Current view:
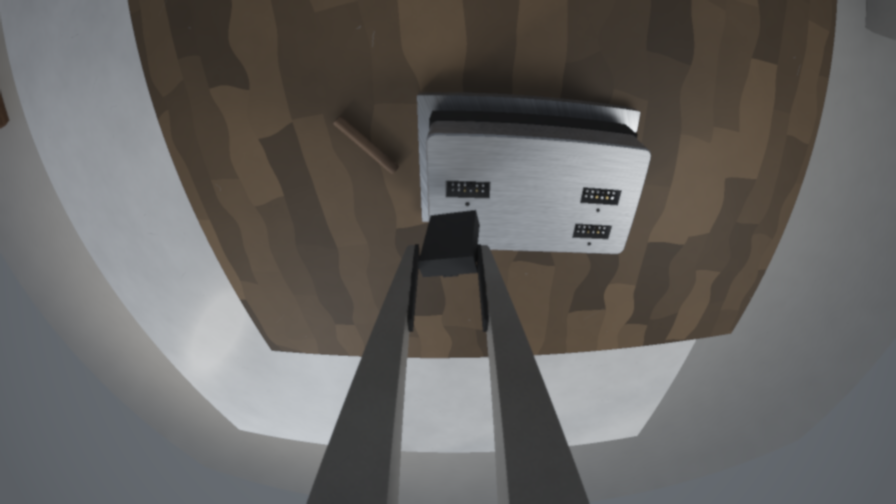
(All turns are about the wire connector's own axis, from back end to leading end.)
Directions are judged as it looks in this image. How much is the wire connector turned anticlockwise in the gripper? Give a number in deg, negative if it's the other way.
14
